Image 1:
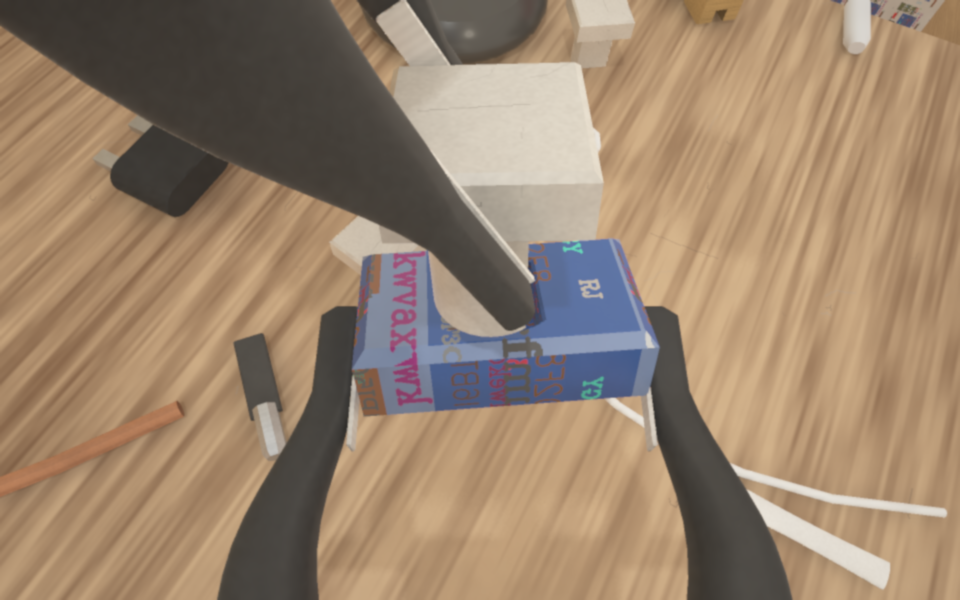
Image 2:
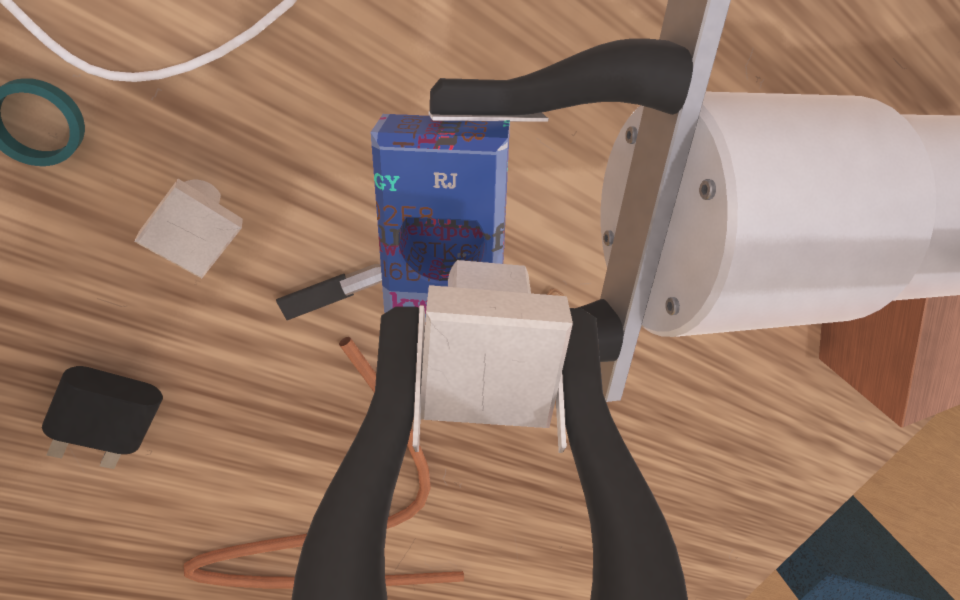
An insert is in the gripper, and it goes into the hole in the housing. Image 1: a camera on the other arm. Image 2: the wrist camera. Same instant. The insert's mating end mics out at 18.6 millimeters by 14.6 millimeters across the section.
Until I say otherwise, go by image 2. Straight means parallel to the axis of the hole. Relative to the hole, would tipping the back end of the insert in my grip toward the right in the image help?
No

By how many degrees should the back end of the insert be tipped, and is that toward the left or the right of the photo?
4.9°, toward the left.

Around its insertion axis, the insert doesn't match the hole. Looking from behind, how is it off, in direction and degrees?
Clockwise by 4.7°

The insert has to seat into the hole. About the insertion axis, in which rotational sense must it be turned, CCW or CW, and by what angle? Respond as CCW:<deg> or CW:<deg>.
CCW:4.7

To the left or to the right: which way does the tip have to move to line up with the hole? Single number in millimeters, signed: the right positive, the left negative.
-12.7

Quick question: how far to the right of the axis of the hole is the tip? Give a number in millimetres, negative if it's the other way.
12.7

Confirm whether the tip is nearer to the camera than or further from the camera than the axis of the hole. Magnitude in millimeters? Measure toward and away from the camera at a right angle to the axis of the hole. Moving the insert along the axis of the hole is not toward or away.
further, 1.0 mm

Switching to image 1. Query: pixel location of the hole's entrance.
(502, 290)

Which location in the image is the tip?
(490, 291)

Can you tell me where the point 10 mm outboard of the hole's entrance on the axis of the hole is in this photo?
(501, 249)

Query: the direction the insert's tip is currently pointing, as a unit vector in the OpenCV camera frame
[0.03, 0.66, 0.75]

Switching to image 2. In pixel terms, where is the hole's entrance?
(441, 245)

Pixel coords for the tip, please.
(488, 282)

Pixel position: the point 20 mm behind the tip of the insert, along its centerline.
(490, 335)

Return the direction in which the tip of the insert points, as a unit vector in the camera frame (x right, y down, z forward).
[-0.01, -0.56, 0.83]

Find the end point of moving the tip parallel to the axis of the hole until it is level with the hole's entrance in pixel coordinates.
(491, 258)

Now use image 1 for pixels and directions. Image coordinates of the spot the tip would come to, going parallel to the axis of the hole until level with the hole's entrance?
(491, 339)
